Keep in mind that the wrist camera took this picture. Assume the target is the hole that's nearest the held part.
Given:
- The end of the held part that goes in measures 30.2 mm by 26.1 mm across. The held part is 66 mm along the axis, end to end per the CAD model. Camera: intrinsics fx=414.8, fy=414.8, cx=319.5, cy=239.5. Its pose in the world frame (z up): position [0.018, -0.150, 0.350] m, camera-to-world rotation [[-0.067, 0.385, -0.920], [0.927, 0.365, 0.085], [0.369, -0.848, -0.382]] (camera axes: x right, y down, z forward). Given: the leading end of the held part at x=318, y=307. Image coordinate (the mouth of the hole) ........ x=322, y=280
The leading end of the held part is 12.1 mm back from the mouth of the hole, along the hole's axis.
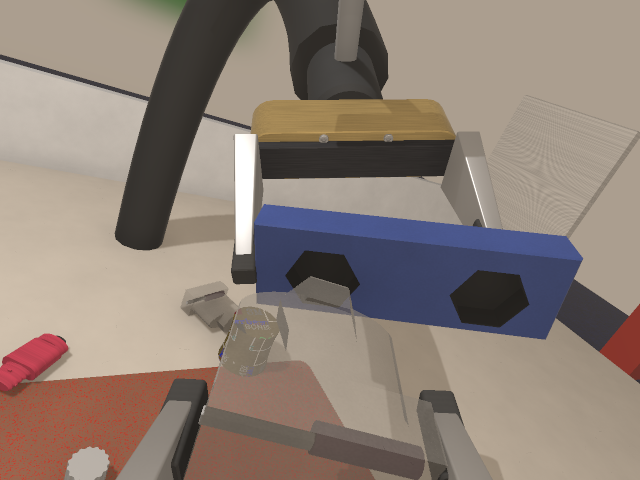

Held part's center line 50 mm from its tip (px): x=313, y=417
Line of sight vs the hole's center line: 37 degrees
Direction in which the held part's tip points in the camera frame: [0.02, -0.47, 0.88]
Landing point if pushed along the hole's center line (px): x=321, y=288

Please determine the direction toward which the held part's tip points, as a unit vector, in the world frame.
[-0.99, -0.08, 0.07]

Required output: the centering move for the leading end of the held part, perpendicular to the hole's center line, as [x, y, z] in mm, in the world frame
[0.6, -1.3, 3.8]

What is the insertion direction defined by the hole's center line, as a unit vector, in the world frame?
[-0.99, 0.00, 0.15]

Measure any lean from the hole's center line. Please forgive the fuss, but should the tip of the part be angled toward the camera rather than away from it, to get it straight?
Yes

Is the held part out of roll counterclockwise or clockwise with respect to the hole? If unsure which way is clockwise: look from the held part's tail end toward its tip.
Clockwise

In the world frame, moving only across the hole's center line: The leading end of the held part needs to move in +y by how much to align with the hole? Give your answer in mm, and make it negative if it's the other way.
-1

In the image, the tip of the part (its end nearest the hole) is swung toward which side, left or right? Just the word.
left

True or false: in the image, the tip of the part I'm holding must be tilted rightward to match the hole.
True

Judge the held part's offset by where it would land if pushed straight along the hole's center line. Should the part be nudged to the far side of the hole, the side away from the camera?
No

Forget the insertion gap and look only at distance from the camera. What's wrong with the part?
Too far from the camera.
